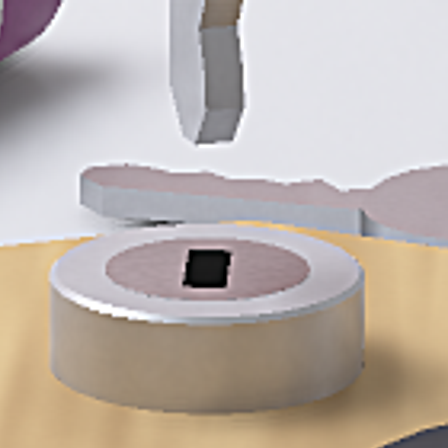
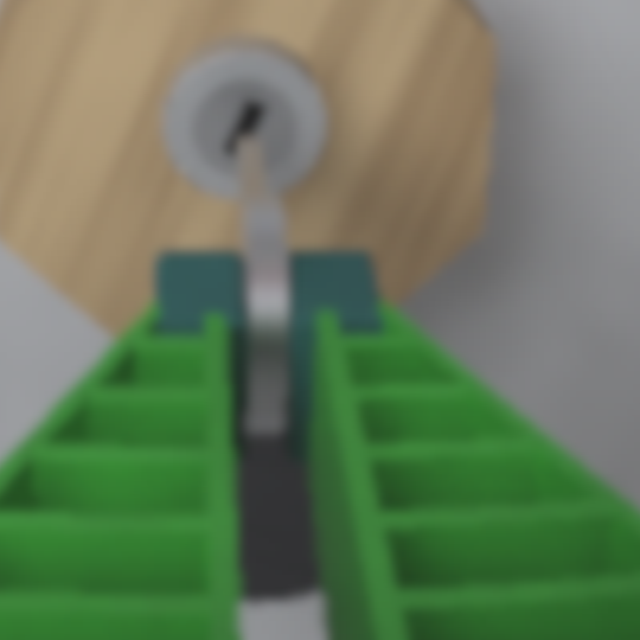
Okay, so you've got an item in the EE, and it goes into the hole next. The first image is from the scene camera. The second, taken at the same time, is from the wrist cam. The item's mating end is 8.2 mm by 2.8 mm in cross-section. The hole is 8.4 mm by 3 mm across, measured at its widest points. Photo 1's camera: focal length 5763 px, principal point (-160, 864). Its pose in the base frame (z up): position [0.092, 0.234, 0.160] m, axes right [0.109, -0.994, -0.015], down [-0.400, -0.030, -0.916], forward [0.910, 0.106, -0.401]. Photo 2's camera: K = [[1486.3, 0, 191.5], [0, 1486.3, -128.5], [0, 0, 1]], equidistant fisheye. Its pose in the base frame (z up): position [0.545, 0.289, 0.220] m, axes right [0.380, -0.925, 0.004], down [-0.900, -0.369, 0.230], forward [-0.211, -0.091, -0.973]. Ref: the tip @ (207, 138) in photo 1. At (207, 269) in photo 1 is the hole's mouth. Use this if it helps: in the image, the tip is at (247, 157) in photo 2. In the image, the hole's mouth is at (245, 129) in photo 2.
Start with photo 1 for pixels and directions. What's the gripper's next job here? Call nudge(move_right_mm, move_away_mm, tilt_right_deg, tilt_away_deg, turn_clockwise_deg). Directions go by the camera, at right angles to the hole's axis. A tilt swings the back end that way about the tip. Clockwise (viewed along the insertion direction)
nudge(0.0, 0.0, 0, 0, 22)

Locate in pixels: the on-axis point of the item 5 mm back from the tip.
(208, 67)

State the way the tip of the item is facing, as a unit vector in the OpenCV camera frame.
[0.02, 0.92, 0.40]

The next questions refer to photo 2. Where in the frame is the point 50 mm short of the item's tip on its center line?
(267, 367)

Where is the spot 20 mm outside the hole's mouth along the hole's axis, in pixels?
(251, 193)

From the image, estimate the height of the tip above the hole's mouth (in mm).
9.4 mm

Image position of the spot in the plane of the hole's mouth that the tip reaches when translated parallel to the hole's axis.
(244, 129)

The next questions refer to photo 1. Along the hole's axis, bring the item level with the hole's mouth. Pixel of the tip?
(206, 269)
